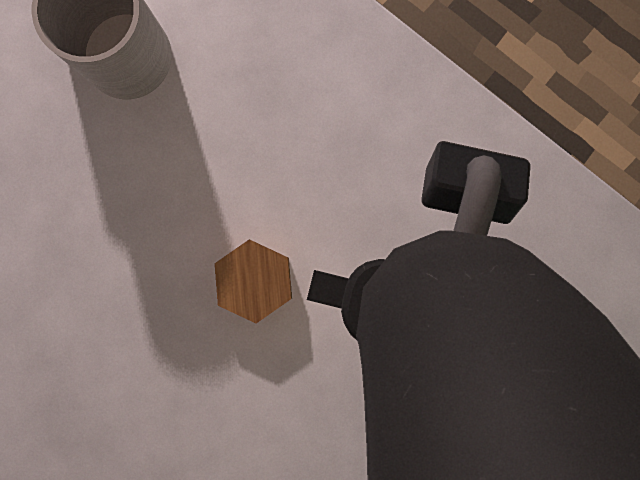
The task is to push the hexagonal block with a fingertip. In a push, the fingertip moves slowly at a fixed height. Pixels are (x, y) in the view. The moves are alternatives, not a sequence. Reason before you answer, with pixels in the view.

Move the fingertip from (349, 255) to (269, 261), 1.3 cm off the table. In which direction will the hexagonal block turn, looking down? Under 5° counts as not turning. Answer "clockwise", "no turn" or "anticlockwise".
Center of mass: (254, 281)
Looking along the push, its line passes 1.3 cm right of the center of mass.
Pushing on the right turns it counterclockwise.
Answer: anticlockwise

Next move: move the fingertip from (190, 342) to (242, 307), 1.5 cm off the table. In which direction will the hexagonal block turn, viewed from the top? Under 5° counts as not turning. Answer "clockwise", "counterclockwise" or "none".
Center of mass: (254, 281)
Looking along the push, its line passes 1.1 cm right of the center of mass.
Pushing on the right turns it counterclockwise.
Answer: counterclockwise

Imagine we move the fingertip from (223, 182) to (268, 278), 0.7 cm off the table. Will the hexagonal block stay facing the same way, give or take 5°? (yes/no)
Center of mass: (254, 281)
Looking along the push, its line passes 1.0 cm left of the center of mass.
Pushing on the left turns it clockwise.
Answer: no

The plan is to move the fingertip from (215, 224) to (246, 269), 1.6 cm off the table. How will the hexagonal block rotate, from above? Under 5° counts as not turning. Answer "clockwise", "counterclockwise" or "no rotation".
Center of mass: (254, 281)
Looking along the push, its line passes 0.1 cm left of the center of mass.
That leaves almost no lever to turn it.
Answer: no rotation
